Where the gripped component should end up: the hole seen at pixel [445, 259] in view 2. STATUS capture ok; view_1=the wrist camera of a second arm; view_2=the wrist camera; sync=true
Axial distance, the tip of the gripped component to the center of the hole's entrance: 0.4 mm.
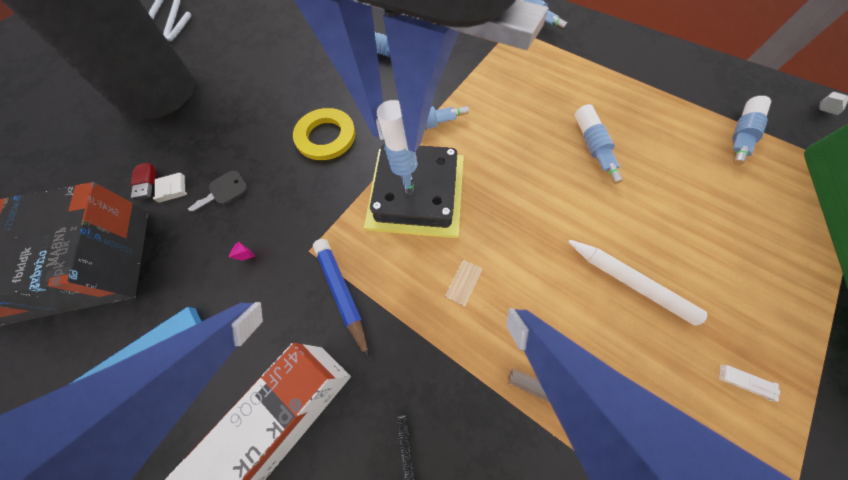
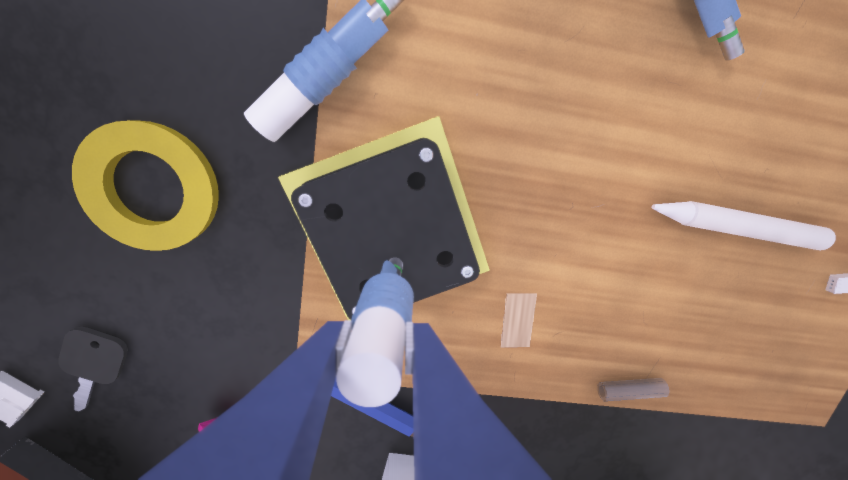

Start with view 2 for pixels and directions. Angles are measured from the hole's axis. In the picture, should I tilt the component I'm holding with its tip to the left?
Yes
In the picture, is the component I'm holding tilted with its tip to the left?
No
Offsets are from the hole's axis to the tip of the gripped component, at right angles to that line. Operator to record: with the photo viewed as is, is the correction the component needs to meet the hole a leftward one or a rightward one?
Rightward
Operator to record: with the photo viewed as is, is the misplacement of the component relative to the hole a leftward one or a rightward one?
Leftward
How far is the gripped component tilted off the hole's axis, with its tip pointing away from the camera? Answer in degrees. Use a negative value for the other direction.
1.5
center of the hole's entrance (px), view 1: (437, 200)
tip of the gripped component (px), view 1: (410, 191)
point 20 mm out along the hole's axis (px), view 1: (437, 185)
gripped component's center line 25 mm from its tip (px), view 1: (405, 170)
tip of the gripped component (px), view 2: (395, 264)
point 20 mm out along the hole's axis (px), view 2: (452, 278)
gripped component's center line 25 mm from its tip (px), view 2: (389, 290)
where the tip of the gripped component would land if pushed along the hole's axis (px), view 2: (395, 264)
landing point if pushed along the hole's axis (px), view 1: (410, 191)
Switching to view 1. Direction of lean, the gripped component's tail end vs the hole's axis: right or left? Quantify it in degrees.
4.1° left
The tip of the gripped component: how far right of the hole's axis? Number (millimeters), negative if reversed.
-19.4
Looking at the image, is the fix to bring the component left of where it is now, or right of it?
The fix is to bring it right.
